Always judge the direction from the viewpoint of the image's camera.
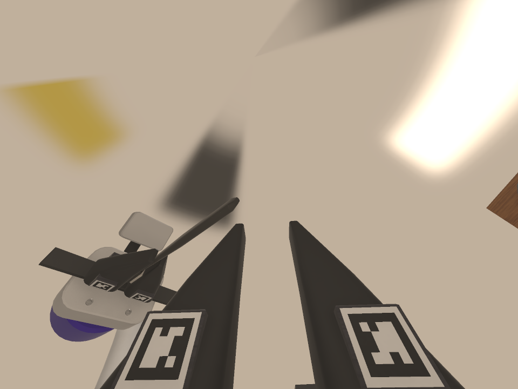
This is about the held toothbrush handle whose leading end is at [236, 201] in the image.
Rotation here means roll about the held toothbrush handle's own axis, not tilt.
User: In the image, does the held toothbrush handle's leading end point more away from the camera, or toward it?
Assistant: toward
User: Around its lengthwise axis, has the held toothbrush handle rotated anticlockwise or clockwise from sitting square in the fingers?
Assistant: clockwise
